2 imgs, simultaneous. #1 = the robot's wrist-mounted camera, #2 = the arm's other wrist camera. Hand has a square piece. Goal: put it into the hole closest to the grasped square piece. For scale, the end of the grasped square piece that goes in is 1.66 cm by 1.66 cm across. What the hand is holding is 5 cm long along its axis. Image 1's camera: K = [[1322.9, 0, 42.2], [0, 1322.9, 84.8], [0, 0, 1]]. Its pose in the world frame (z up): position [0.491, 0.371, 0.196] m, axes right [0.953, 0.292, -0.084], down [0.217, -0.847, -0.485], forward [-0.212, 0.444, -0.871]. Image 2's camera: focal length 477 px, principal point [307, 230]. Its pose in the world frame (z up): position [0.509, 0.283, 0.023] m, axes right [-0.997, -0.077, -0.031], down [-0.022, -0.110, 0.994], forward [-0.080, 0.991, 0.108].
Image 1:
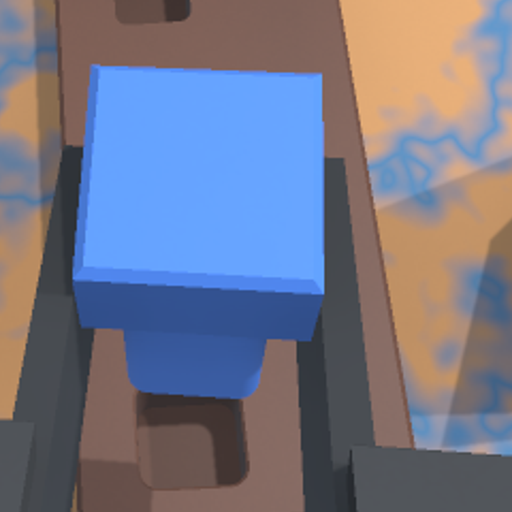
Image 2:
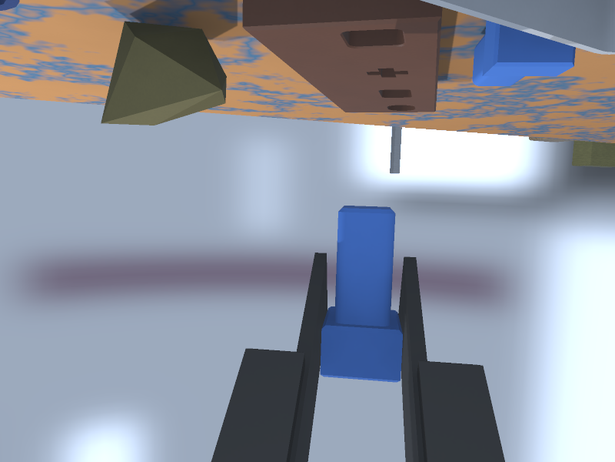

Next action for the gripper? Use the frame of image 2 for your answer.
Twist the square piece 7° counterclockwise, as seen from its tail end. Then push it straight in.
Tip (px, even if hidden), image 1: [194, 334]
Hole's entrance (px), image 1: [189, 432]
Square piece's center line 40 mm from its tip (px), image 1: [199, 209]
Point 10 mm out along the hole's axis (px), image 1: [190, 416]
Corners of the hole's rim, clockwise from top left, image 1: [133, 384], [237, 378], [248, 483], [141, 488]
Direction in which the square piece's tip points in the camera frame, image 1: [0.09, 0.48, 0.87]
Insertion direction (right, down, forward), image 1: [0.08, 0.48, 0.87]
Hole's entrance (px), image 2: [374, 39]
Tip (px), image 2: [366, 207]
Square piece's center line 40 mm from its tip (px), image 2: [361, 335]
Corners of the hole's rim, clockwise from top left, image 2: [340, 32], [401, 29], [405, 46], [350, 48]
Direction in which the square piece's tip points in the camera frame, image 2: [0.03, -0.99, -0.11]
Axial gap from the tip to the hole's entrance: 49 mm
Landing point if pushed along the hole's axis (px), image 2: [374, 39]
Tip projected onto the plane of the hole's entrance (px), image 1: [189, 432]
